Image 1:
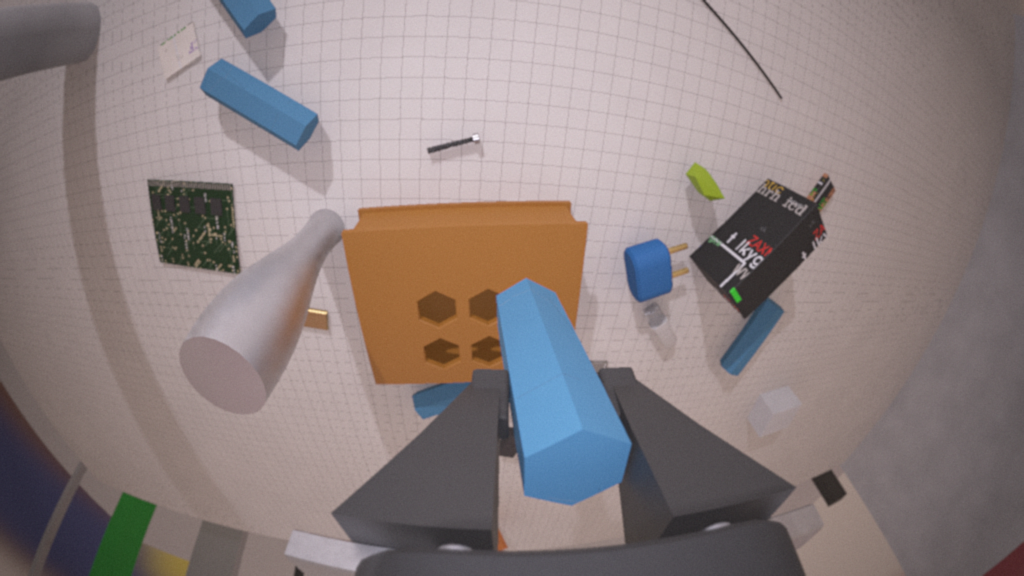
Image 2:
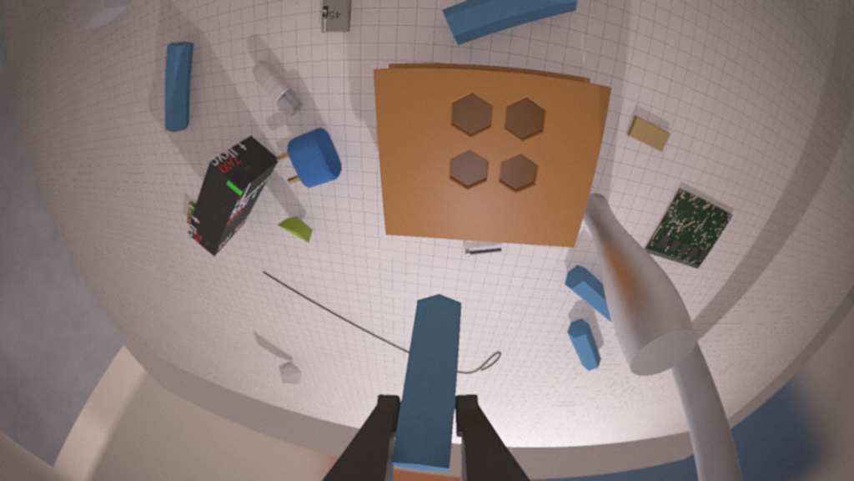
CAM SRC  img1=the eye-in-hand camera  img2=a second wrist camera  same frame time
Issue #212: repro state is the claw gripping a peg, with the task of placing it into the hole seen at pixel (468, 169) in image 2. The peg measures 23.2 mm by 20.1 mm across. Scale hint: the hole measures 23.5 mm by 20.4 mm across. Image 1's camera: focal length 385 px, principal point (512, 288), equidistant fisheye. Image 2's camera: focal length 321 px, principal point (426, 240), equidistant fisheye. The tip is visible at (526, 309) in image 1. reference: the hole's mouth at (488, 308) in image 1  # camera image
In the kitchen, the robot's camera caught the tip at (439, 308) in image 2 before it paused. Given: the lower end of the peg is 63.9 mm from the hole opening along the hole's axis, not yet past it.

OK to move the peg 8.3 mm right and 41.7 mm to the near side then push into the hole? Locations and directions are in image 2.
No. Tilt the peg's tail end 8° to the near side, pivoting on its tip. Then make that move, and guide it straight in.
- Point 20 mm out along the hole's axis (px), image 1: (491, 330)
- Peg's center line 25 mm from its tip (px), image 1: (537, 346)
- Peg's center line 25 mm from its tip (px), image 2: (434, 356)
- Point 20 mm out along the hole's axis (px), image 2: (468, 185)
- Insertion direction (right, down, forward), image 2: [0.12, -0.58, 0.80]
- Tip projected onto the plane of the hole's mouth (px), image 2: (449, 231)
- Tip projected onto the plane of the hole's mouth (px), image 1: (507, 236)

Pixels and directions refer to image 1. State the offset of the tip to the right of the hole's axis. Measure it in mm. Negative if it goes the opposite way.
15.5
